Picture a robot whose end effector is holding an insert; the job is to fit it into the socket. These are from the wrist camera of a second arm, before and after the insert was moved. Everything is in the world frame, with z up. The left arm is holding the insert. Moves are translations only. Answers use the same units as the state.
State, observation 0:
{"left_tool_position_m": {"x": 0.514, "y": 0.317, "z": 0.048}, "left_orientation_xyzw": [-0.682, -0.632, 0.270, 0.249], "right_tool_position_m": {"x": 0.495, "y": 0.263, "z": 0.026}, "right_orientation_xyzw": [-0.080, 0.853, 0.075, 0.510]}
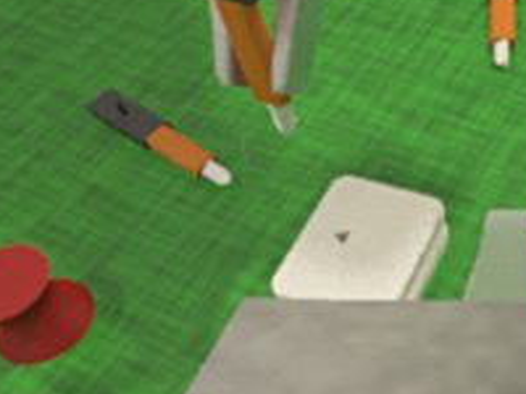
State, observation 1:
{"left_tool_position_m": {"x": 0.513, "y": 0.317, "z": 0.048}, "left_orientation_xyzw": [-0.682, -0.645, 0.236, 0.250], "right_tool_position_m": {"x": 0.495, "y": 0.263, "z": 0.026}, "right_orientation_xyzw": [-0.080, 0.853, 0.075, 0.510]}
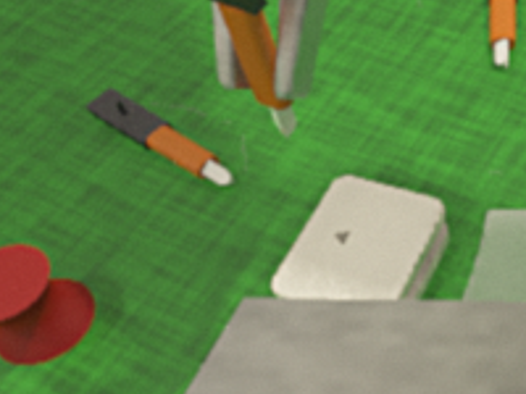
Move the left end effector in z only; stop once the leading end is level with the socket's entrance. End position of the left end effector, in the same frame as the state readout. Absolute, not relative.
{"x": 0.513, "y": 0.317, "z": 0.004}

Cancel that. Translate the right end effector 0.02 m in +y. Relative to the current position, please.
{"x": 0.000, "y": 0.020, "z": 0.000}
